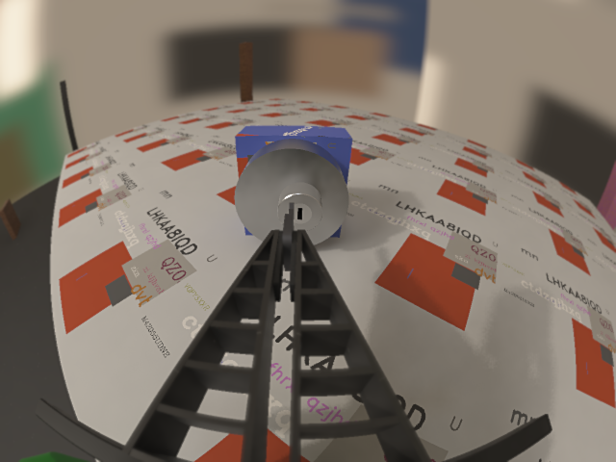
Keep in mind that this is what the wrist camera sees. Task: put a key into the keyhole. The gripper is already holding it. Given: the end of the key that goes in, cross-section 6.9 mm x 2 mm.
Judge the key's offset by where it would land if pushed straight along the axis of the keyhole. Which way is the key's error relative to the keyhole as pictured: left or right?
Left
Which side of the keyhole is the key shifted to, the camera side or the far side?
The camera side, 11.8 mm.
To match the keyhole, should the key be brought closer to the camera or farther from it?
Farther
